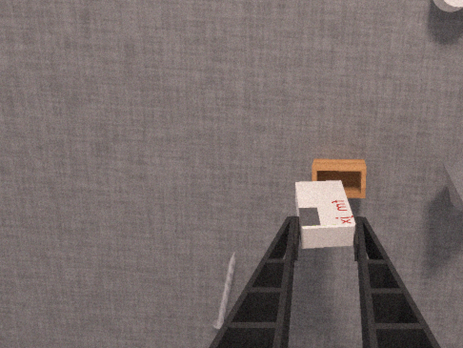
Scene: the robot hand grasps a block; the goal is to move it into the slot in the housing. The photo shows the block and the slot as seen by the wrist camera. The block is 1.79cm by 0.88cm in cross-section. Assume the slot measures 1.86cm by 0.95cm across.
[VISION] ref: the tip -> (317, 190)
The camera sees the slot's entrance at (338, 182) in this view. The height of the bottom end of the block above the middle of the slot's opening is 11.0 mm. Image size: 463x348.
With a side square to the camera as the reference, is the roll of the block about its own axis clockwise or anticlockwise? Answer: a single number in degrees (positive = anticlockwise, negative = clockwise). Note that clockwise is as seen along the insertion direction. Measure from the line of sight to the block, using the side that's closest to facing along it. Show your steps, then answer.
Across its tip, its midline runs from (296, 191) to (338, 189)
Square to the camera, that would run from (297, 195) to (338, 185)
So it's rolled about 12° clockwise
So: -12

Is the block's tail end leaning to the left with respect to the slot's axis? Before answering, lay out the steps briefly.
Tip at (317, 190)
30 mm back along its center line: (327, 231)
If it were straight, that would be at (313, 212)
The difference has a component of 13.2 px to the right
At about 2.99 px/mm, that's 13.2 / 2.99 = 4.4 mm
Its tail end leans asin(4.4 / 30) = 8° that way, so its tip points to the left
So: no

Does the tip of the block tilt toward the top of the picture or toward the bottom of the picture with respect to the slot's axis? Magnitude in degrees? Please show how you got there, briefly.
Tip at (317, 190)
30 mm back along its center line: (327, 231)
If it were straight, that would be at (313, 212)
The difference has a component of 20.3 px toward the bottom of the picture
At about 2.85 px/mm, that's 20.3 / 2.85 = 7.1 mm
Its tail end leans asin(7.1 / 30) = 14° that way, so its tip points toward the top of the picture
So: up, 14 degrees

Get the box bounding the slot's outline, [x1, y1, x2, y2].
[316, 170, 361, 193]

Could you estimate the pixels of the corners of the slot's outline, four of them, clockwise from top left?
(316, 170), (361, 171), (360, 193), (316, 193)

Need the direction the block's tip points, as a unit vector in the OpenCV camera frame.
[-0.13, -0.53, 0.84]

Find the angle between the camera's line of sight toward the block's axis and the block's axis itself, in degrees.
28 degrees

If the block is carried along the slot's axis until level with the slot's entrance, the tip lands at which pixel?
(319, 184)
